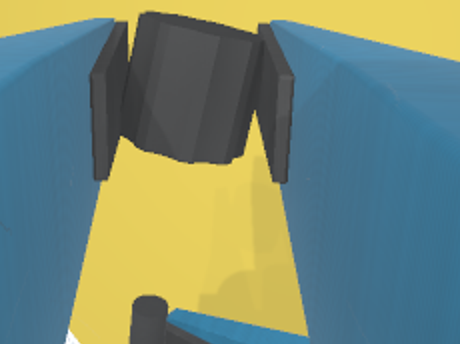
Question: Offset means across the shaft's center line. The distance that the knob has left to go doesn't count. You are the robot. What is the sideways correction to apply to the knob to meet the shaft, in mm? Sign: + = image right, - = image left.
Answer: -2 mm

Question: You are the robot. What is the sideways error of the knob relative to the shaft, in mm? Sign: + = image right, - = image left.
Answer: +2 mm

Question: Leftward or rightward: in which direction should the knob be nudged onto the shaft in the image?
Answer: Leftward

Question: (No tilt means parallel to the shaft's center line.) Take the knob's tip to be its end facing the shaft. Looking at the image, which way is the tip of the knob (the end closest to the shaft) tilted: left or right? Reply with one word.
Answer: left

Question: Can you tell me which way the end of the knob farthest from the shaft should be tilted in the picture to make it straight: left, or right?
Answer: Left

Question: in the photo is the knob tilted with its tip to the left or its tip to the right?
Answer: left

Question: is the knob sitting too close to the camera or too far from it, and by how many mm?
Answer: too far from the camera, 5 mm

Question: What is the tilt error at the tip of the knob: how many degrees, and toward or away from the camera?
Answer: 5° toward the camera

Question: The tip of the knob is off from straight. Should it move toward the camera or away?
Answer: away
